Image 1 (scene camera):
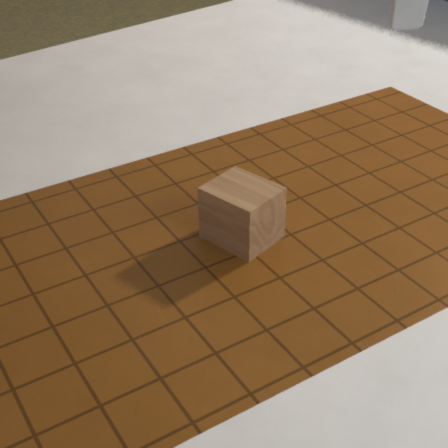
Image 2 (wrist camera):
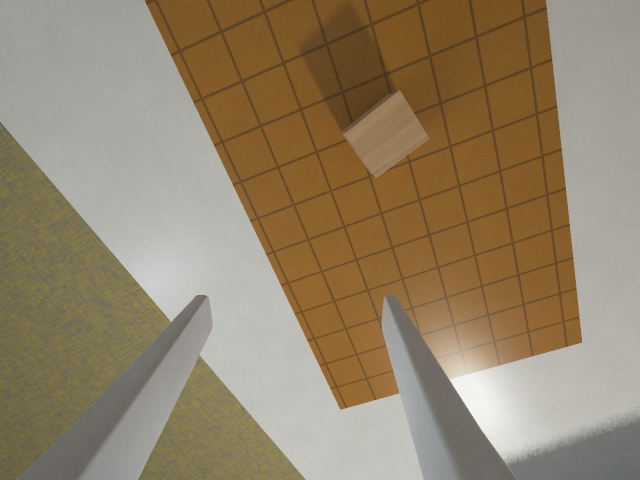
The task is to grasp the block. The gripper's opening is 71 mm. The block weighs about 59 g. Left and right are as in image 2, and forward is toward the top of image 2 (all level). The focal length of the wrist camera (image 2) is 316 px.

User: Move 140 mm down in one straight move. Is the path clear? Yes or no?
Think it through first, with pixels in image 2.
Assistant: Path of the gripper's tip: (296, 311) to (308, 216)
Height above the table: 192 mm to 52 mm
Nothing is in the way.
Answer: Yes
